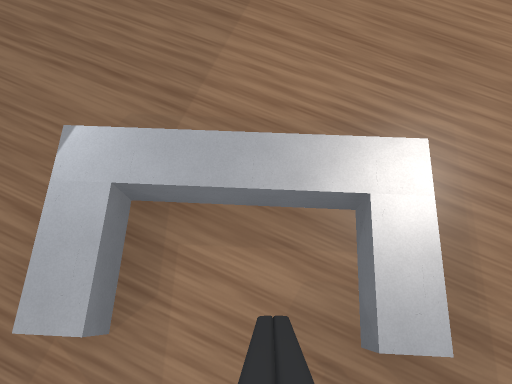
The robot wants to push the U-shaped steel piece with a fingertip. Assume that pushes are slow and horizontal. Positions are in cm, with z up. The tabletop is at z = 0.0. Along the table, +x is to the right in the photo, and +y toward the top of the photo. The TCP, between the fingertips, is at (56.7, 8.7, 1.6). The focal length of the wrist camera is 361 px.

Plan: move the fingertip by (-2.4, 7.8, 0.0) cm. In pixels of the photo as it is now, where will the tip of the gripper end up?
(219, 150)

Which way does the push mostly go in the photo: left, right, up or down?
up

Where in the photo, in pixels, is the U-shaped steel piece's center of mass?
(240, 208)

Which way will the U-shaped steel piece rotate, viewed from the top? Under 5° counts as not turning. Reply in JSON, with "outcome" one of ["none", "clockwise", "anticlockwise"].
{"outcome": "none"}

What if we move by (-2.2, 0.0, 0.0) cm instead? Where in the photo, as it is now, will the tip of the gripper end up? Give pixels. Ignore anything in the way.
(219, 326)
